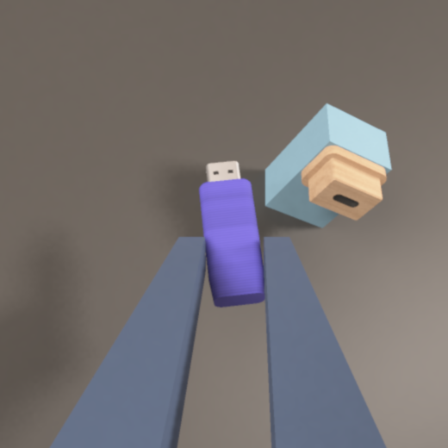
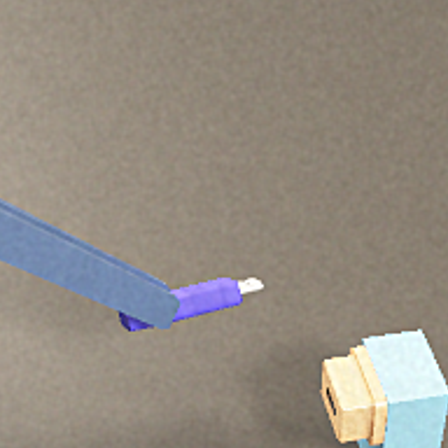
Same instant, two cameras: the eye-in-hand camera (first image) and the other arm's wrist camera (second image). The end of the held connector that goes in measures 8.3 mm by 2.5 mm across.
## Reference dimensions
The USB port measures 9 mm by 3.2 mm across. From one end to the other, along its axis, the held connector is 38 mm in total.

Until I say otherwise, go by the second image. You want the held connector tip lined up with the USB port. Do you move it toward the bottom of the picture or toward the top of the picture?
Down
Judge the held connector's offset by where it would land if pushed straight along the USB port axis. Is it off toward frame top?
Yes
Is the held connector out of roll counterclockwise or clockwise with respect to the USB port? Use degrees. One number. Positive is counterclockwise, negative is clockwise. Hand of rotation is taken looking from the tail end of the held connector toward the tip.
31
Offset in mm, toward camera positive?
-28 mm
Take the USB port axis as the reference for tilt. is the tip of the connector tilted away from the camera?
yes
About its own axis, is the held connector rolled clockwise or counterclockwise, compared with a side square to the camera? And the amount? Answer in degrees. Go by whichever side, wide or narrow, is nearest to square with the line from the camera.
Hard to tell from this view: probably between 38° clockwise and 2° clockwise. A closer look or another angle would help.
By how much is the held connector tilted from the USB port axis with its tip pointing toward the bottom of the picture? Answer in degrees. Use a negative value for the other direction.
-7
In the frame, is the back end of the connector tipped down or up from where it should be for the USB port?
down
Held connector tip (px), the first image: (222, 164)
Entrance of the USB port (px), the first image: (345, 200)
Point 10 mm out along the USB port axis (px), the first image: (348, 228)
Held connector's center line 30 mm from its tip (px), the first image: (235, 268)
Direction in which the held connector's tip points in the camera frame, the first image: [-0.13, -0.86, 0.49]
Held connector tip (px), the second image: (258, 284)
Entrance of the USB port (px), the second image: (331, 401)
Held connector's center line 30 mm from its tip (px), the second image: (153, 311)
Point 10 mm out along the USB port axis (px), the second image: (292, 407)
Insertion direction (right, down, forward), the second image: [0.96, -0.16, 0.22]
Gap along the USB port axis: 9 mm
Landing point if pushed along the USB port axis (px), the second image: (290, 279)
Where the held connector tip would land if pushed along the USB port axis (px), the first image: (223, 138)
